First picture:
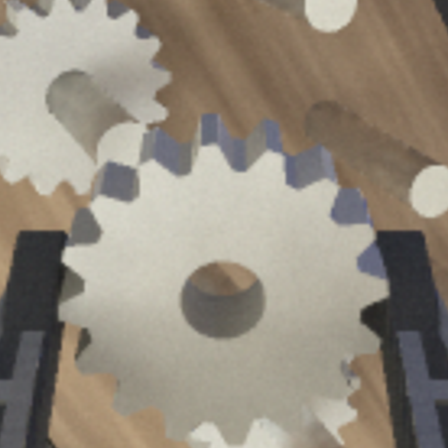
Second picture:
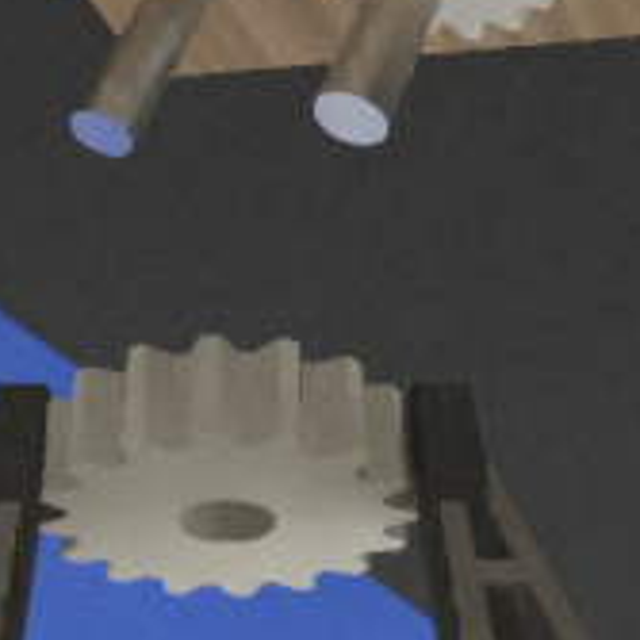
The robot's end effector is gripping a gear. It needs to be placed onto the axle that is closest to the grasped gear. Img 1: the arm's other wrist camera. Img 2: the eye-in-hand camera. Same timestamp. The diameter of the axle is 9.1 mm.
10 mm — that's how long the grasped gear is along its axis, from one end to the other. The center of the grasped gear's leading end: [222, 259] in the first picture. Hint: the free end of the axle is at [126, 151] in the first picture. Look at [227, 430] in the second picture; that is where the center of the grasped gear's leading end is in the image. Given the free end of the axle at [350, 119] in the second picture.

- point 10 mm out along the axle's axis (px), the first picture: [147, 173]
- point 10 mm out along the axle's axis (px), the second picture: [322, 184]
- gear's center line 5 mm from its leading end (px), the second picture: [227, 477]
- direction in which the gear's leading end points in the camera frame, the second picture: [0.00, -0.74, 0.67]
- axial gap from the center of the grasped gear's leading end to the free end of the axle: 41 mm
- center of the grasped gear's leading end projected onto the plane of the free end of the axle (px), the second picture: [358, 122]
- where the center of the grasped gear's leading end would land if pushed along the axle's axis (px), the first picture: [119, 151]

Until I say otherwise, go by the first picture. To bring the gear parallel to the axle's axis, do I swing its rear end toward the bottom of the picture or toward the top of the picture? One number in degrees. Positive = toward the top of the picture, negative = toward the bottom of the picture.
3

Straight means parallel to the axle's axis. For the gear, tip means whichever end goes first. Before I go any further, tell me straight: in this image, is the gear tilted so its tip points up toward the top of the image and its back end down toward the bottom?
Yes

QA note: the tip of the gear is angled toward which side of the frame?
Right

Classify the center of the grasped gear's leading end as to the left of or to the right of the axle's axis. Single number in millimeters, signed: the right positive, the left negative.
-1

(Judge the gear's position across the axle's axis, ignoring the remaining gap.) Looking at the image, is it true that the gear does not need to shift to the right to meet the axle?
No

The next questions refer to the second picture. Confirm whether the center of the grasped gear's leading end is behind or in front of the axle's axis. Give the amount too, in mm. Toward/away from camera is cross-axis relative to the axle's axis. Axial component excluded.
0 mm
